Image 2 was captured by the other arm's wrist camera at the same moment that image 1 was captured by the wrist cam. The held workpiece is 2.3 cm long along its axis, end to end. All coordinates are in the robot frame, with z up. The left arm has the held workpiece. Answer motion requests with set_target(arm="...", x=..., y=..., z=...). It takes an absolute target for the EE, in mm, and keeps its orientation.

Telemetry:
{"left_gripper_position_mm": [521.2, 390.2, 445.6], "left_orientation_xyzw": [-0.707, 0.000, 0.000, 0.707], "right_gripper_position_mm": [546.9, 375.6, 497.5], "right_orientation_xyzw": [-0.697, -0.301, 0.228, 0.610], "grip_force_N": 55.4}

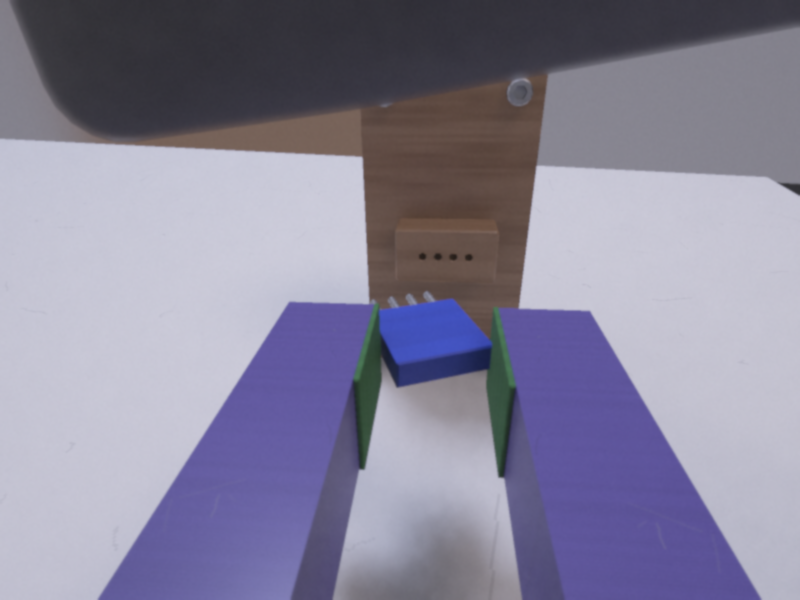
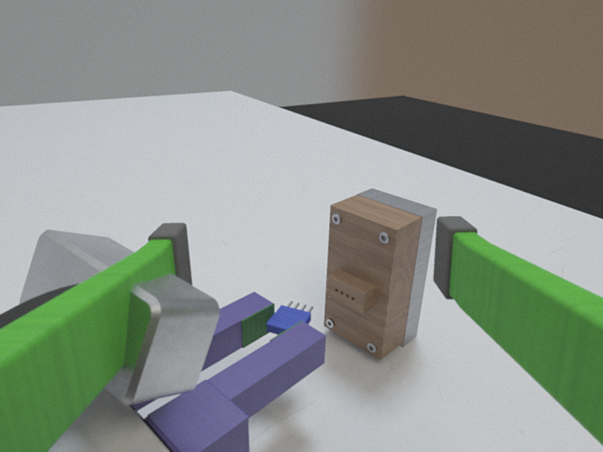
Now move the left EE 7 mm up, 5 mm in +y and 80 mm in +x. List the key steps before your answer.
Now at [521.2, 390.2, 445.6]
Move by [80.0, 5.0, 7.0]
x: 521.2 + 80.0 = 601.2
y: 390.2 + 5.0 = 395.2
z: 445.6 + 7.0 = 452.6
So: set_target(arm="left", x=601.2, y=395.2, z=452.6)
